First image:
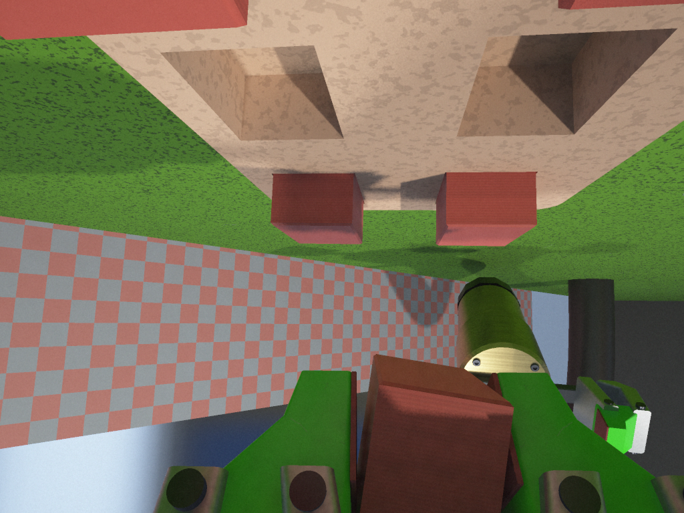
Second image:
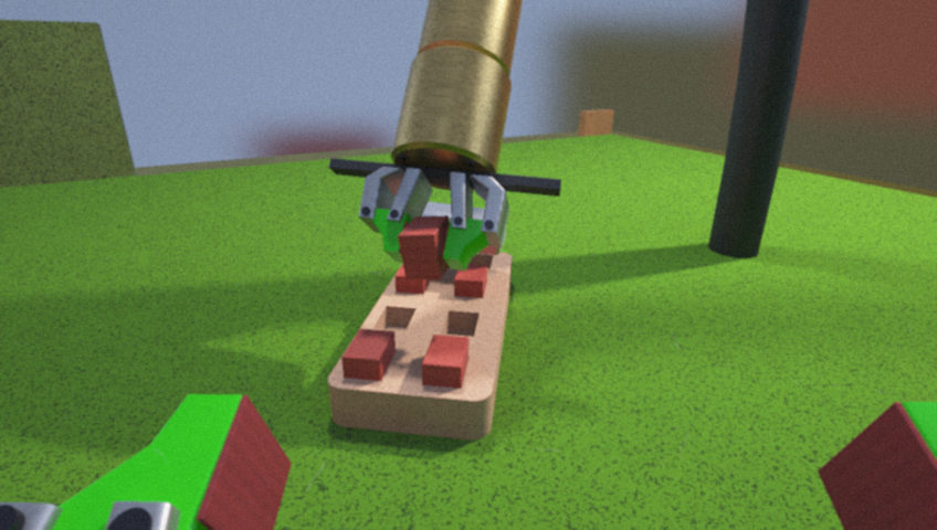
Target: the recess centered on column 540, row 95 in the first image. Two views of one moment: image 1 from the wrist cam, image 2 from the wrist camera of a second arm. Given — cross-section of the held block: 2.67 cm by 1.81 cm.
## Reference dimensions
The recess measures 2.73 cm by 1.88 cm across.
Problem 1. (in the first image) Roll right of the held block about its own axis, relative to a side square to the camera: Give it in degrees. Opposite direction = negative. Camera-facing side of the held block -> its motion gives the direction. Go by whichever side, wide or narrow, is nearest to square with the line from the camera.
10.2
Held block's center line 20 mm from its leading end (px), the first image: [413, 498]
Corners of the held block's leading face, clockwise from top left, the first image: [376, 354], [464, 368], [509, 402], [382, 380]
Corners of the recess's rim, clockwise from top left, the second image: [448, 310], [479, 312], [474, 336], [439, 333]
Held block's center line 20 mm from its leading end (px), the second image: [425, 232]
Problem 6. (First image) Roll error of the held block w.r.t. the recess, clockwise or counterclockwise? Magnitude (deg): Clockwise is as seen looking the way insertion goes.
Clockwise, 5.2 degrees
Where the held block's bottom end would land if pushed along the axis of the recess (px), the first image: [432, 142]
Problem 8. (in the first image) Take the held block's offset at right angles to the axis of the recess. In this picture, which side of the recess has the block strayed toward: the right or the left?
It has strayed toward the left.
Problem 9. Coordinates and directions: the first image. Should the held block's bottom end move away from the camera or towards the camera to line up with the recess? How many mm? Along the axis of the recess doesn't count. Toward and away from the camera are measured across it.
Towards, 13.5 mm
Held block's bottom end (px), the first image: [430, 373]
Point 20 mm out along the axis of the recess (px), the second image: [460, 291]
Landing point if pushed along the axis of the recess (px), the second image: [432, 335]
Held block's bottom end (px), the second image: [431, 268]
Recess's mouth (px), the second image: [460, 322]
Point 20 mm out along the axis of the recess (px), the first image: [543, 241]
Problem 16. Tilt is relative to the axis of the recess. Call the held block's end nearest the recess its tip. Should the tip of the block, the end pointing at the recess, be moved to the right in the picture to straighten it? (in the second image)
No
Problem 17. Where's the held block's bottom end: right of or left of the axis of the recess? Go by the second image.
Left
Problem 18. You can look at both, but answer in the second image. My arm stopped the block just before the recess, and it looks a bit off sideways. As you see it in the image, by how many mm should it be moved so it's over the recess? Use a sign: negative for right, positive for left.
-15.7 mm
